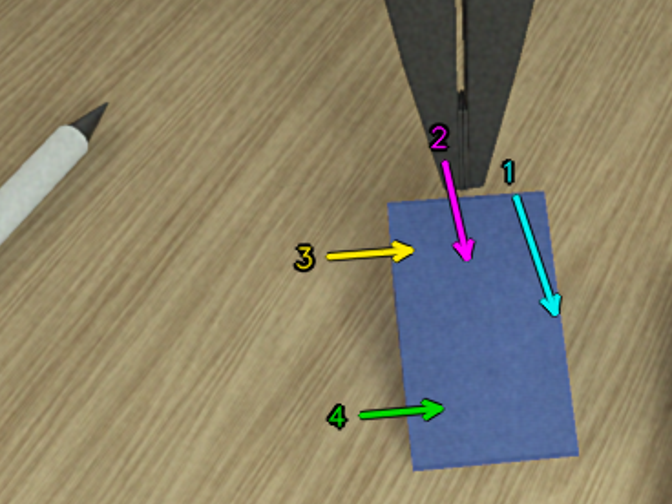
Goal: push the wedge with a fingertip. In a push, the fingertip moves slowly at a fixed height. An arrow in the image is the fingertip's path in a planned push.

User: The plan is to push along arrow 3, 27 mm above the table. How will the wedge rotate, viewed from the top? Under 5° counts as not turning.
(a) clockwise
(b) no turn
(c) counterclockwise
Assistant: a

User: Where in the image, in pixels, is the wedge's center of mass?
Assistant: (476, 315)

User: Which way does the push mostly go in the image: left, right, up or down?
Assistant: right

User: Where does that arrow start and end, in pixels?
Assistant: From (329, 256) to (409, 250)
